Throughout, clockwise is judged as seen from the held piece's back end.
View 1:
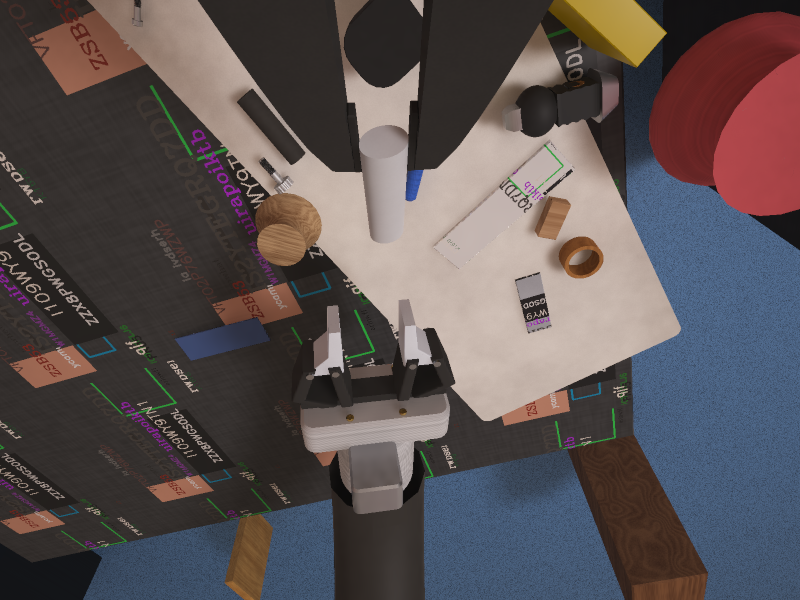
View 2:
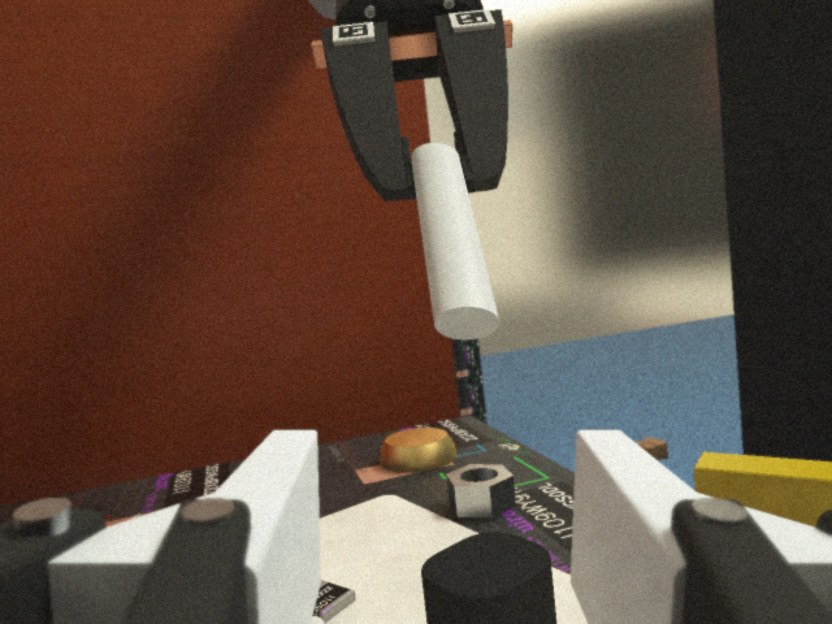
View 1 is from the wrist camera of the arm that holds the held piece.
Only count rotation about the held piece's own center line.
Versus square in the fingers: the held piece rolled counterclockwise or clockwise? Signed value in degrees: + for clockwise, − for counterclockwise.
-14

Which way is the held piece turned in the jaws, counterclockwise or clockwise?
counterclockwise

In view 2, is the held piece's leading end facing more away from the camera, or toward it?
toward
